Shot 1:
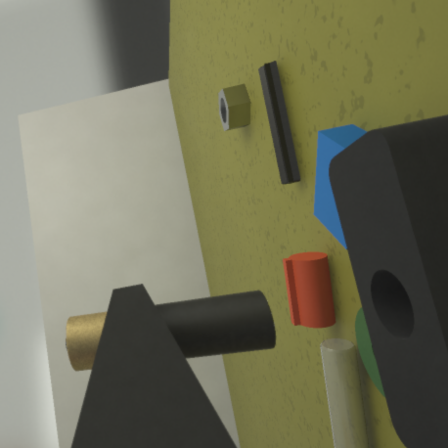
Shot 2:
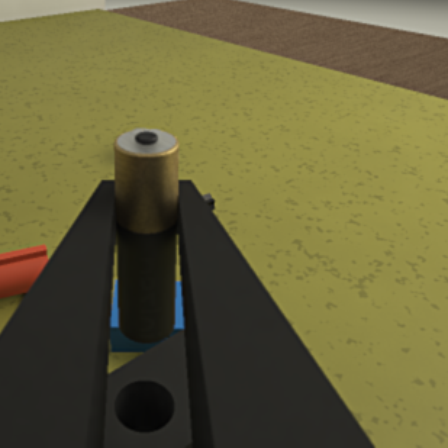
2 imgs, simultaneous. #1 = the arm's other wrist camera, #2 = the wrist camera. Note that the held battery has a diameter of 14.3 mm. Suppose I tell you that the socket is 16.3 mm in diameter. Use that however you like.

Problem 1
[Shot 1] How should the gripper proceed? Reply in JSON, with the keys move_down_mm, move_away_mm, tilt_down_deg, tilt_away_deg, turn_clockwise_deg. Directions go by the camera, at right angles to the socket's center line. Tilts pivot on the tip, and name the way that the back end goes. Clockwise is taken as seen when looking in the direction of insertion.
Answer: {"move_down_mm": 0.1, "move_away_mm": 0.6, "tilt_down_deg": 0, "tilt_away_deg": 0, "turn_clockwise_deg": 0}
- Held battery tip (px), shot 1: x=266, y=318
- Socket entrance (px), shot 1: x=390, y=303
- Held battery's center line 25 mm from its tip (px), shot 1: x=165, y=331
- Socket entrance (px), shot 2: x=144, y=405
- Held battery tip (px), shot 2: x=146, y=323
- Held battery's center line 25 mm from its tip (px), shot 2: x=146, y=238
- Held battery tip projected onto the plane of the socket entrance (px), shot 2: x=146, y=406
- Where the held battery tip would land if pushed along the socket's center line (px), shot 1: x=391, y=303
